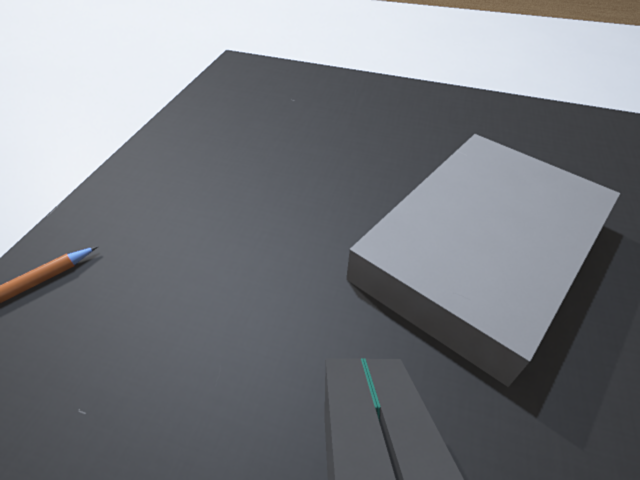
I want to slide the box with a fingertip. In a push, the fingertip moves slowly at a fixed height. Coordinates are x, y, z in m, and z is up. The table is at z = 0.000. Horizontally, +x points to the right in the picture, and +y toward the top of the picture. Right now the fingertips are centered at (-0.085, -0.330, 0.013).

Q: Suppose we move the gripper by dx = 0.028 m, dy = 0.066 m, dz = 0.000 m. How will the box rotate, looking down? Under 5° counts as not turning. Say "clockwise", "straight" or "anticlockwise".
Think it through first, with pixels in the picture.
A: The push goes from (362, 388) to (409, 257).
In the picture, it goes mostly up.
The center of mass is at (488, 234).
The push's line passes left of the center of mass.
Pushing up, left of the center of mass, turns it clockwise.
Answer: clockwise

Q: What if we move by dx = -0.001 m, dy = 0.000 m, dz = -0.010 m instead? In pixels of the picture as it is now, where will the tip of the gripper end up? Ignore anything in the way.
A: (356, 398)

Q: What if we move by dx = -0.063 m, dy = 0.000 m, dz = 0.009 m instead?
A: (191, 375)

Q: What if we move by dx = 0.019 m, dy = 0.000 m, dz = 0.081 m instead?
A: (476, 245)
